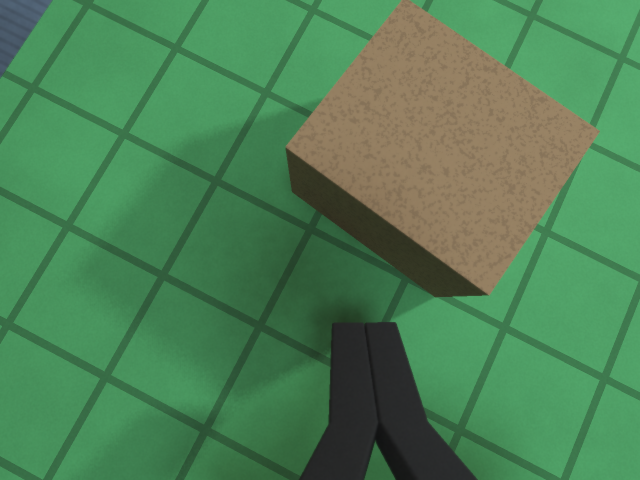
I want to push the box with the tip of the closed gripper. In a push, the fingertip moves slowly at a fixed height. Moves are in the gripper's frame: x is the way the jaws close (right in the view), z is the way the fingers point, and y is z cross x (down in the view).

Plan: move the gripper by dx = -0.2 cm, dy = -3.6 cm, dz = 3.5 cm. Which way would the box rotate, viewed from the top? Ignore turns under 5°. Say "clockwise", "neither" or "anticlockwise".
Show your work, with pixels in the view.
The push goes from (363, 334) to (351, 151).
In the view, it goes mostly up.
The center of mass is at (421, 166). Projected to the push's height, it's at (433, 152).
The push's line passes left of the center of mass.
Pushing up, left of the center of mass, turns it clockwise.
Answer: clockwise
